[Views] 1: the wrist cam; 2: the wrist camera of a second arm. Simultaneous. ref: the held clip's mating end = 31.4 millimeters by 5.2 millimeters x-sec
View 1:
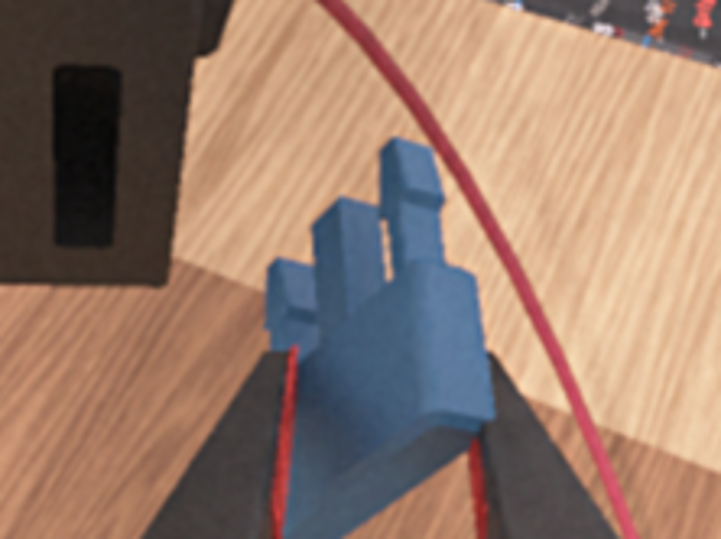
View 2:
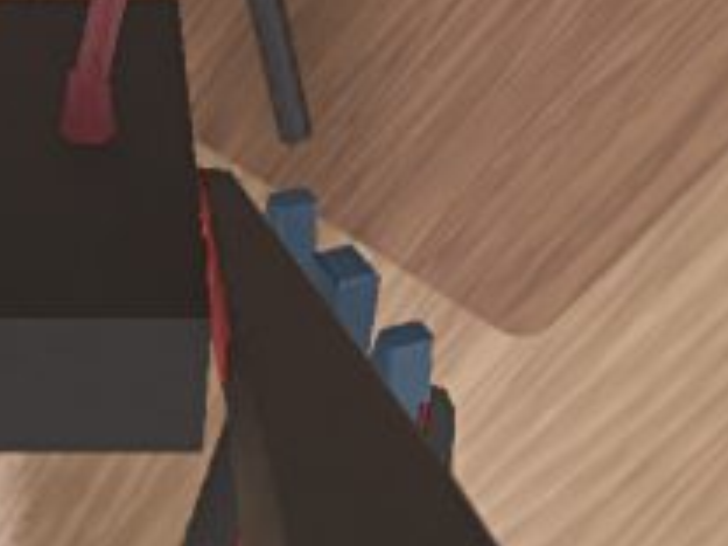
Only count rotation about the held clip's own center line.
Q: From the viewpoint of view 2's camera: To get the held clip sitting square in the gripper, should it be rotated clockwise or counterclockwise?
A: clockwise

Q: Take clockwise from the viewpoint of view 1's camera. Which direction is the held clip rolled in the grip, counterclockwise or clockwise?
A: clockwise

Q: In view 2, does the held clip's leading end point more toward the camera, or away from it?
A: toward

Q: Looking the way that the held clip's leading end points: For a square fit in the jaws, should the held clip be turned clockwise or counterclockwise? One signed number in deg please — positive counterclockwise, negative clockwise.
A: 31
